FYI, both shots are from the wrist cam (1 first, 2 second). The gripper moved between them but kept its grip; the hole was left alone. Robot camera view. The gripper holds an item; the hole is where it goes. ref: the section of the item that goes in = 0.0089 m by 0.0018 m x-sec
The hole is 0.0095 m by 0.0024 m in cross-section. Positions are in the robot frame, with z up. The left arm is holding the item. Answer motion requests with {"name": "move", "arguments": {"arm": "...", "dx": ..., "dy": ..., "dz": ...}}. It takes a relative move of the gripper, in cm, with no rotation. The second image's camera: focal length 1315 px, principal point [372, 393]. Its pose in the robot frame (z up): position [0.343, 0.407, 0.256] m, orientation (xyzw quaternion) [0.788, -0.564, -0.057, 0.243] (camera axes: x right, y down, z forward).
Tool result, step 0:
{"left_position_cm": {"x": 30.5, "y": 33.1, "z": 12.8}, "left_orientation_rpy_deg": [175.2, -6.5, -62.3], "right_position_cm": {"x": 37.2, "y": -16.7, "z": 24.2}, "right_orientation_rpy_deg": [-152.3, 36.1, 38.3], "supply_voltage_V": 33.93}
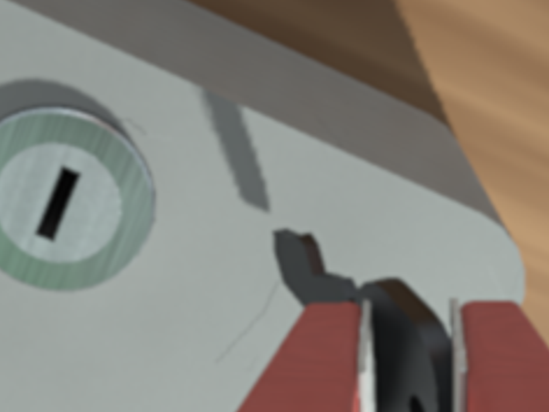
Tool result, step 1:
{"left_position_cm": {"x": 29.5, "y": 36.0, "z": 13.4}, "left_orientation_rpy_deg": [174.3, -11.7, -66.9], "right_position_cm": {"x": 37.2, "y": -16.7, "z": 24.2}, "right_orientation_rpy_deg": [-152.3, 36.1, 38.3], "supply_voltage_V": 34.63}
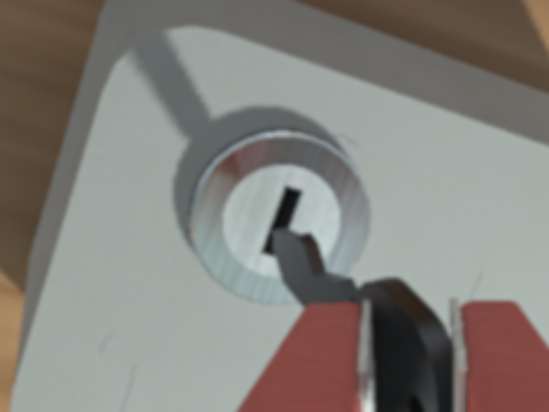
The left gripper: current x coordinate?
29.5 cm
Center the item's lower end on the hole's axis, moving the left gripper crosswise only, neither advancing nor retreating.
{"name": "move", "arguments": {"arm": "left", "dx": 0.1, "dy": -0.1, "dz": 0.0}}
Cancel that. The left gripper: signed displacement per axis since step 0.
{"x": -1.0, "y": 2.9, "z": 0.6}
